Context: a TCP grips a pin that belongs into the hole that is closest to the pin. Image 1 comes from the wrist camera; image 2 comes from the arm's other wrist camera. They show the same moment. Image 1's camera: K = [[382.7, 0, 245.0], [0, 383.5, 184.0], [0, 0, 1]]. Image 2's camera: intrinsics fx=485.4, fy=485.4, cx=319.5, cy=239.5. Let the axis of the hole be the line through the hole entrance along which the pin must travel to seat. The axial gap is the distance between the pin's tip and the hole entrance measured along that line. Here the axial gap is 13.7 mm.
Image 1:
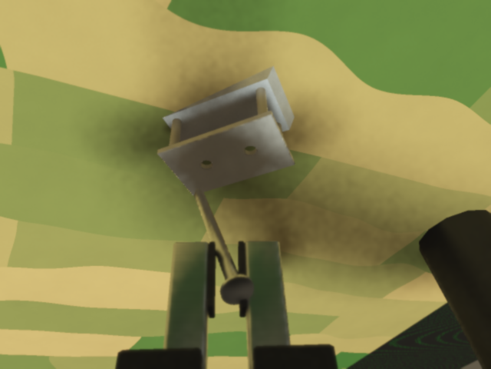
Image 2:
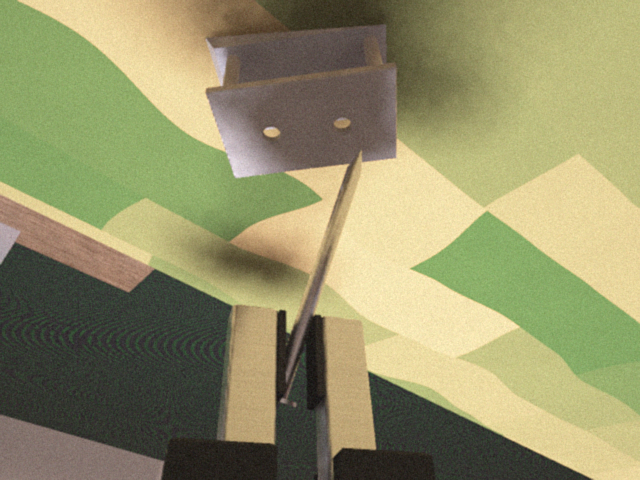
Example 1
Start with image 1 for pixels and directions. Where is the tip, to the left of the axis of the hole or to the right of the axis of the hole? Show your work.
Tip at (196, 188), hole at (206, 165)
Gap along the axis ≈ 13.7 mm
Pushed straight in, it lands at (198, 168)
Its miss has a component of 8.2 px to the left
Scale that way ≈ 1.97 px/mm
Offset = 8.2 / 1.97 = 4.2 mm
=> left
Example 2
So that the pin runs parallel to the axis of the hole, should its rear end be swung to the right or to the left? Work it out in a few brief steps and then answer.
Tip at (196, 188)
50 mm back along its center line: (218, 242)
If it were straight, that would be at (191, 284)
The difference has a component of 24.1 px to the right
At about 2.58 px/mm, that's 24.1 / 2.58 = 9.3 mm
Its rear end leans asin(9.3 / 50) = 11° that way, so its tip points to the left
=> left
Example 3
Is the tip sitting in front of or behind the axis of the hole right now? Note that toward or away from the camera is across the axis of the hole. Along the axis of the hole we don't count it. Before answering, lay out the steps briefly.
Image 1: tip at (196, 188), hole at (206, 165)
Image 2: tip at (360, 150), hole at (342, 126)
Let g be the gap along the axis, d the offset away from image 1's camera, and s the offset to the right in image 1
s ≈ -4.2 mm
In image 1 it looks 11.7 mm out along the axis: 0.73 g + 0.68 d + 0.01 s = 11.7
In image 2 it looks 8.1 mm out along the axis: 0.6 g - 0.7 d - 0.39 s = 8.1
Solving: g = 13.7 mm, d = 2.5 mm
=> behind
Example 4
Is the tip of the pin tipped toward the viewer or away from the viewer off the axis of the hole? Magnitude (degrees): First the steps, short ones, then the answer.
If it were straight, the pin would be seen about 51° from end-on
It's seen about 25° from end-on
Its rear end leans 51 - 25 = 26° toward the viewer, so its tip points away from the viewer
=> away, 26°
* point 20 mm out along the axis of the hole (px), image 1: (205, 196)
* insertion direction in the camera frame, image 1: [-0.04, -0.76, 0.64]
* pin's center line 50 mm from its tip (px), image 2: (310, 299)
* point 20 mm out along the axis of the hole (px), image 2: (346, 166)
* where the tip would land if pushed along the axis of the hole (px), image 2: (357, 124)
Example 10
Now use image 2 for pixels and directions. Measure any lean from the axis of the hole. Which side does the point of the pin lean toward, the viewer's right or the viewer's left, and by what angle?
The viewer's right, 23°
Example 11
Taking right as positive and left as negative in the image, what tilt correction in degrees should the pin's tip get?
-23°
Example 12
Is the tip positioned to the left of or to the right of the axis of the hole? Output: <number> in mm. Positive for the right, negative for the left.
4.9
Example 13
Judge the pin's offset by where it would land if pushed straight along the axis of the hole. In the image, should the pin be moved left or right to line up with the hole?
Left
